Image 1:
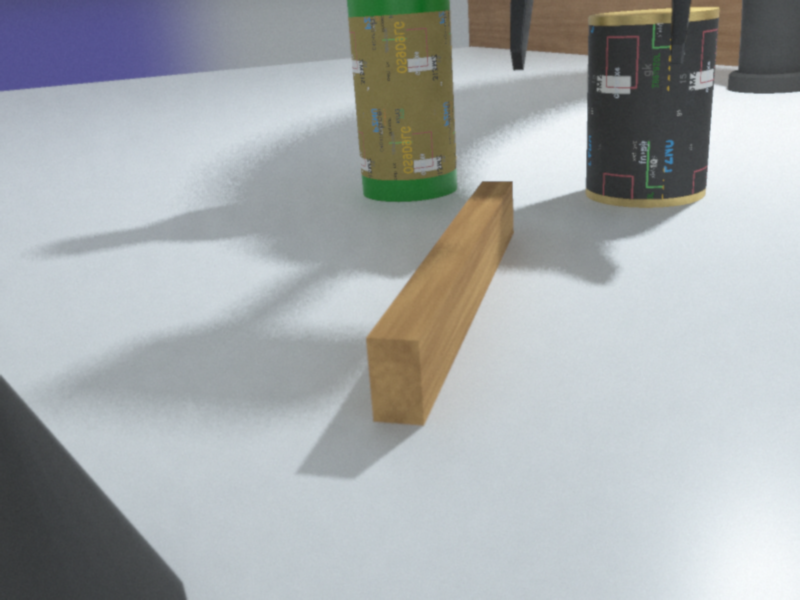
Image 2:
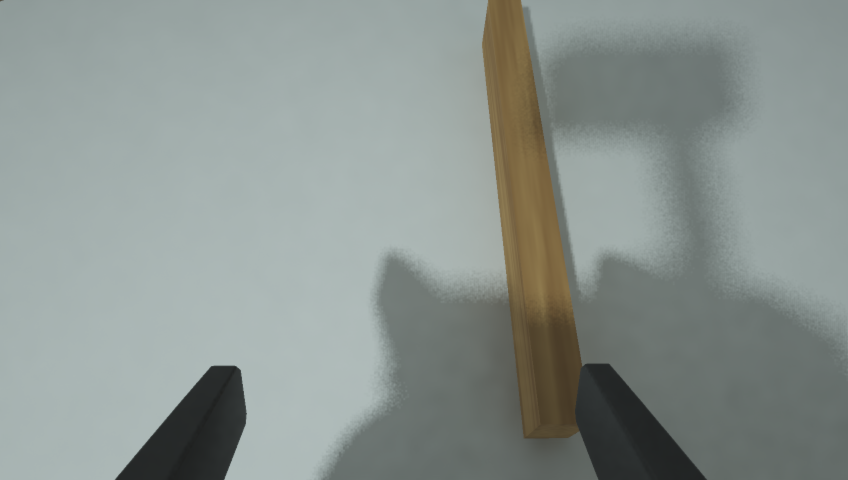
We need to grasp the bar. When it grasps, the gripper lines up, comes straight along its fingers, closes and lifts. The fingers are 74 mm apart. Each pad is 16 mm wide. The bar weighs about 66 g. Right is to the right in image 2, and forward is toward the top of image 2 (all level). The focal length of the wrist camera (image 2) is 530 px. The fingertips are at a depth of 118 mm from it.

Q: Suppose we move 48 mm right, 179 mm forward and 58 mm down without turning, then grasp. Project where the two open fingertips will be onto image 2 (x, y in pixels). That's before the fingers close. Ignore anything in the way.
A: (439, 43) and (592, 44)

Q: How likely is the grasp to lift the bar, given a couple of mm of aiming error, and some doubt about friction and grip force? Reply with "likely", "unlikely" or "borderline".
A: borderline
